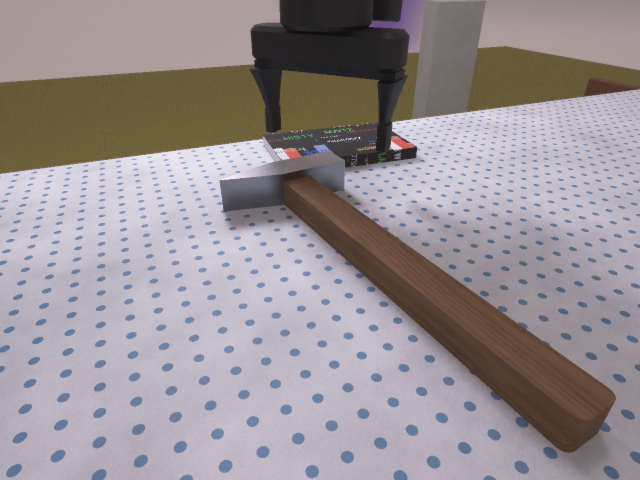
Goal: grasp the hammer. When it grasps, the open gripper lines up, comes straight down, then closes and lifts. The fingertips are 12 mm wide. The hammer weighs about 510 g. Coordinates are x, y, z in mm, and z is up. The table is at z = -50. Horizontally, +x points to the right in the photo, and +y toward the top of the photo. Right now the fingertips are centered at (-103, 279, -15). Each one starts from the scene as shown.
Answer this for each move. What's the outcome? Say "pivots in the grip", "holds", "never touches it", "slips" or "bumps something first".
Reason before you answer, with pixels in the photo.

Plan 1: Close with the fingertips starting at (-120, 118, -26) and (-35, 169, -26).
Open fingertips: (299, 250) and (429, 209)
Their height above the table: 24 mm
Way in: clear.
Between the pads: nothing. They close 4 mm short of it.
Answer: never touches it

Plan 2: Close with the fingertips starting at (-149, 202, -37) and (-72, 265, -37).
Open fingertips: (265, 200) and (361, 168)
Their height above the table: 13 mm
Way in: clear.
The fingers overlap it by 13 mm from their tips.
Width at the pads: 59 mm
Once gripped, the pads press on it about 10° from head-on.
Weight: about 510 g
Center of mass: (303, 188), 18 mm horizontally from the middle of where it's gripped
The pads can hold that.
Answer: holds
